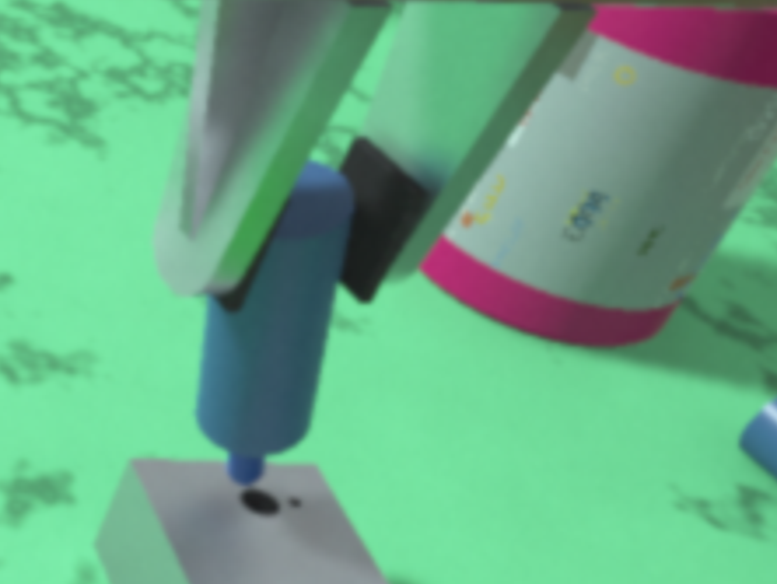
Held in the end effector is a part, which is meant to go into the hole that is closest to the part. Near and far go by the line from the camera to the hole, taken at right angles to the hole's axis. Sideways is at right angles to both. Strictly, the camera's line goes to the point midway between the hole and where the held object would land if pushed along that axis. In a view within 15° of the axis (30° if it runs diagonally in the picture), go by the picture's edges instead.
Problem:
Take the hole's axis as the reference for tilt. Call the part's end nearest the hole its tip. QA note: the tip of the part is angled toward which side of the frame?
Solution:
Right
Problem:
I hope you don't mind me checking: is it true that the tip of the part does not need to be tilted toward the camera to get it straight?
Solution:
No
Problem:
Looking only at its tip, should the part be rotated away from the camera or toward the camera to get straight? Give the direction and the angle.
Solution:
Toward the camera, 16°
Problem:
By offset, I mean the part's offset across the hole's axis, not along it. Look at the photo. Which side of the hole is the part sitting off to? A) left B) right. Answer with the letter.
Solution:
A
